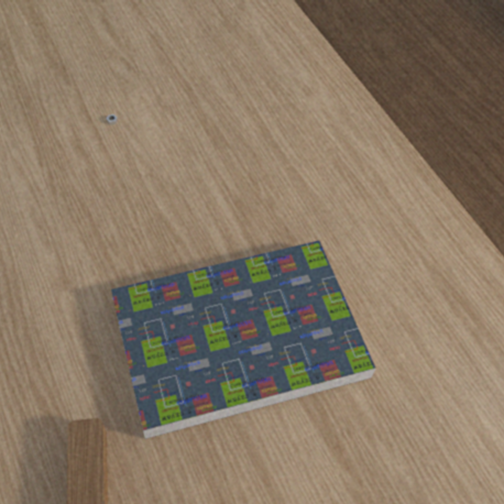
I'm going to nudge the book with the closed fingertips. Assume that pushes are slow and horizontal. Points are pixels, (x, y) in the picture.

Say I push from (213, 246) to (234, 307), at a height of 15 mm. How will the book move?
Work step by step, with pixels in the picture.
In the picture, it goes mostly down.
The center of mass is at (238, 332).
The push's line passes through the center of mass.
Pushing down, through the center of mass, slides it with almost no turn.
Answer: It slides along with almost no turn.
